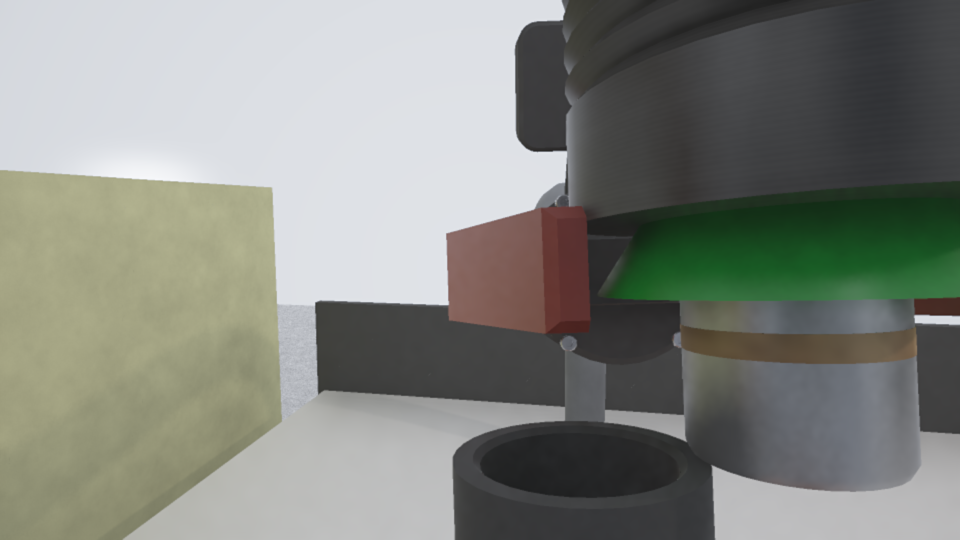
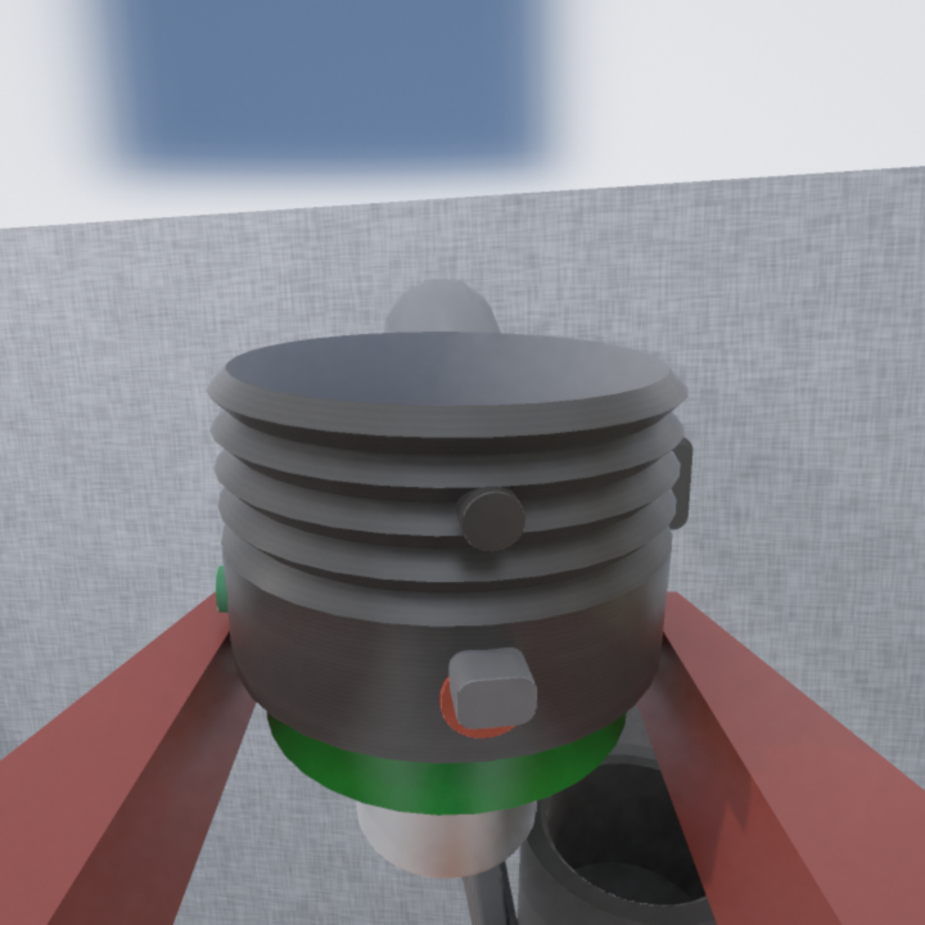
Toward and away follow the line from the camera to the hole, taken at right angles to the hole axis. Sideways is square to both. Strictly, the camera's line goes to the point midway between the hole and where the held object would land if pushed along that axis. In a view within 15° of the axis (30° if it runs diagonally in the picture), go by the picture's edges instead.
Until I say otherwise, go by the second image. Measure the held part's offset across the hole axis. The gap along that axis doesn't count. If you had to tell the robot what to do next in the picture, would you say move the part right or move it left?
I'd say move it right.
